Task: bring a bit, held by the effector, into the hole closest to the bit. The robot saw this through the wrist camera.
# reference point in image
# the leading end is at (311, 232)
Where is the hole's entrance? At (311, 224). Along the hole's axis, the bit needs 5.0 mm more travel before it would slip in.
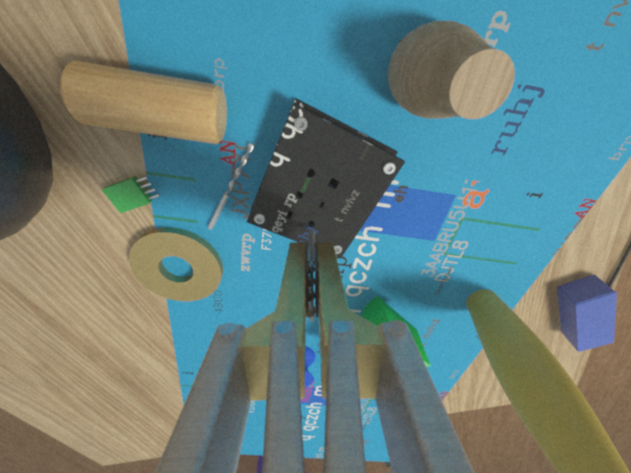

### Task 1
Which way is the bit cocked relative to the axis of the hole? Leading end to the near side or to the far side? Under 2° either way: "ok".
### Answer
ok
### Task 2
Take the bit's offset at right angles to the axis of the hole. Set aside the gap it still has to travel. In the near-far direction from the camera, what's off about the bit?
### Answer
It's too far from the camera.
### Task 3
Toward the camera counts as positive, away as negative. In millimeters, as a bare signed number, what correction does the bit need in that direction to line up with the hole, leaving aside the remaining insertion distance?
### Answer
1.9
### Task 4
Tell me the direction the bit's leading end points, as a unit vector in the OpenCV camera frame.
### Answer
[-0.01, -0.59, 0.81]
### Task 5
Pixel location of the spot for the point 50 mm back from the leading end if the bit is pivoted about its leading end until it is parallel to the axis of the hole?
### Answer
(312, 302)
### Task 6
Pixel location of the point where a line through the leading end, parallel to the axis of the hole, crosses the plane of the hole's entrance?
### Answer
(311, 227)
